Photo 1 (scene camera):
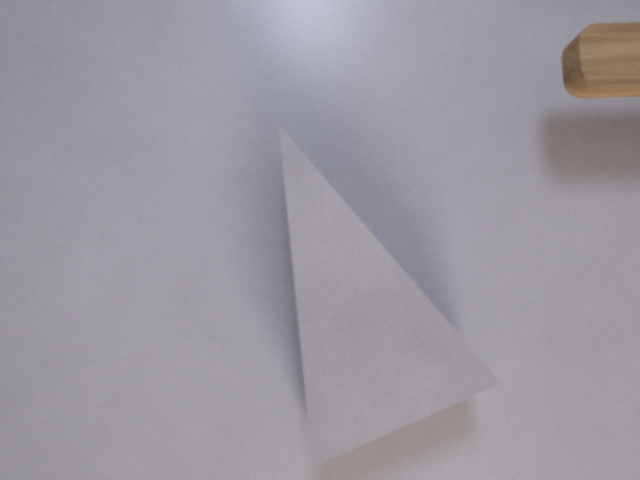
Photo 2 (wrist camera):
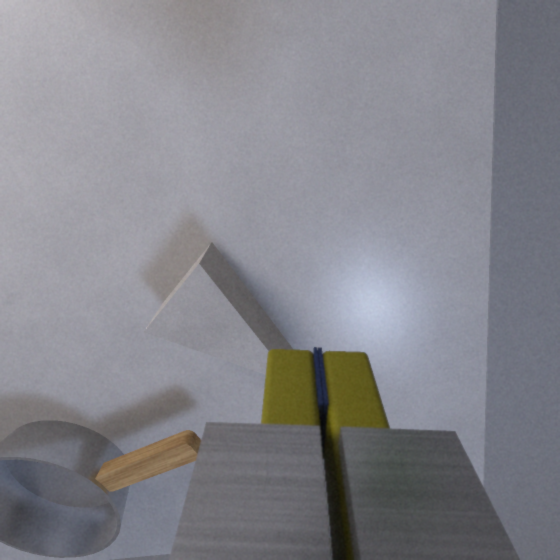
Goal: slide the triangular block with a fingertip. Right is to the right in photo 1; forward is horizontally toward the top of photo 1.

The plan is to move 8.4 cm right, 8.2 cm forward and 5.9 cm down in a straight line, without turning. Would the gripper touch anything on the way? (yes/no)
no
